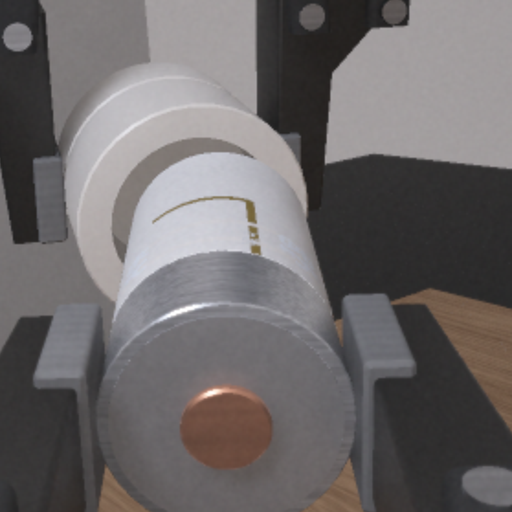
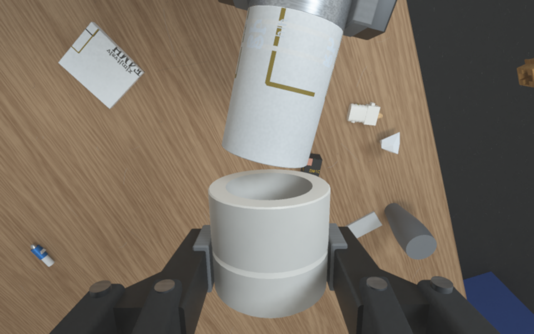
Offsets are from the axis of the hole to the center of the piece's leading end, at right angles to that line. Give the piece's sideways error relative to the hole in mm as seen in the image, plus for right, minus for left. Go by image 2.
-1.2 mm

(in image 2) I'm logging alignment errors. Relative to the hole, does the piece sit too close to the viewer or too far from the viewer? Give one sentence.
It sits too close to the viewer.

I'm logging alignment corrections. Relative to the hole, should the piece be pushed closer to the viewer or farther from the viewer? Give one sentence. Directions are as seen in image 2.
It should be pushed farther from the viewer.

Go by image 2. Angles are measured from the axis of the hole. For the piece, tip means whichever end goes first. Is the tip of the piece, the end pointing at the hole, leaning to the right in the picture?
No
